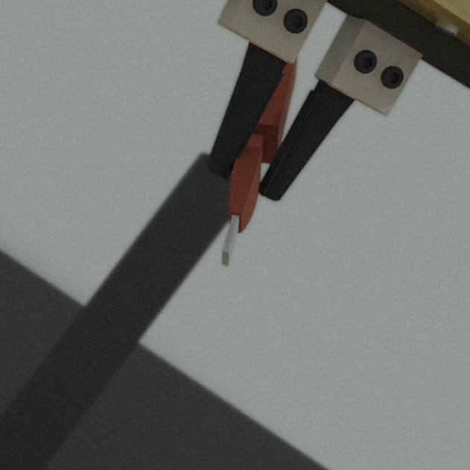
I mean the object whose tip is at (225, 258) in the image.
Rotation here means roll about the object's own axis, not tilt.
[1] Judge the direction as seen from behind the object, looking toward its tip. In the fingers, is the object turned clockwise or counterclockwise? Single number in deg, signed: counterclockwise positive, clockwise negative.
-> -32
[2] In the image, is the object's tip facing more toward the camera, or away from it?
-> Toward
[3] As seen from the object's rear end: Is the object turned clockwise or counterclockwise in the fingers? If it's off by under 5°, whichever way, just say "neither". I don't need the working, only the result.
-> Clockwise
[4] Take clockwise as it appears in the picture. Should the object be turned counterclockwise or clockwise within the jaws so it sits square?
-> Clockwise
